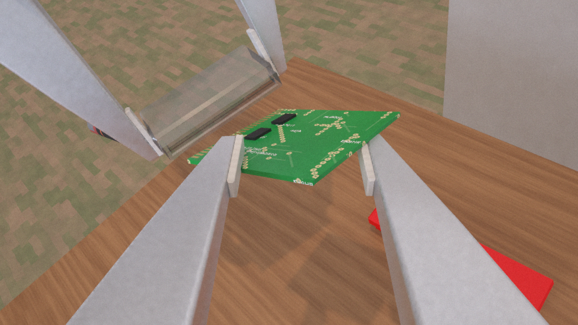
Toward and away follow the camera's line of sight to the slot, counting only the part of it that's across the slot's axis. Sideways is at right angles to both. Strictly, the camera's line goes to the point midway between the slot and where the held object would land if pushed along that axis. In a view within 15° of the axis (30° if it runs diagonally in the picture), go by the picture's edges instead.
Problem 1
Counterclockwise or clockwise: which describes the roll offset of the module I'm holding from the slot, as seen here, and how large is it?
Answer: Clockwise, 20°.
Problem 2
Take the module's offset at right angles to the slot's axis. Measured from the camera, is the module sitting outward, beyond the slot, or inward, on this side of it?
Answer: Outward
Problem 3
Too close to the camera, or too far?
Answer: Too far.
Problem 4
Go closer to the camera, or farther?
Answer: Closer.
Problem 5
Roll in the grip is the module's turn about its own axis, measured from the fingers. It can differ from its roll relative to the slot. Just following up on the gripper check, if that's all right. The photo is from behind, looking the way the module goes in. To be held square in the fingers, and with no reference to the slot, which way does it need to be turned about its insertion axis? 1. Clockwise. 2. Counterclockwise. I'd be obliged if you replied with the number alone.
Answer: 1
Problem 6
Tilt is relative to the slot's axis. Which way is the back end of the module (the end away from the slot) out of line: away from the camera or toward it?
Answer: Toward it
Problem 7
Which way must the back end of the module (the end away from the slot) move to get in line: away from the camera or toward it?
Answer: Away from the camera
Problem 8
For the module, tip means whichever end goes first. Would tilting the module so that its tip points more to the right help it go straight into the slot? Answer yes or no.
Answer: yes
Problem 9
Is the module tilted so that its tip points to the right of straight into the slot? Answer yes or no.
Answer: no
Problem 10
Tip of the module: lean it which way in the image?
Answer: Right
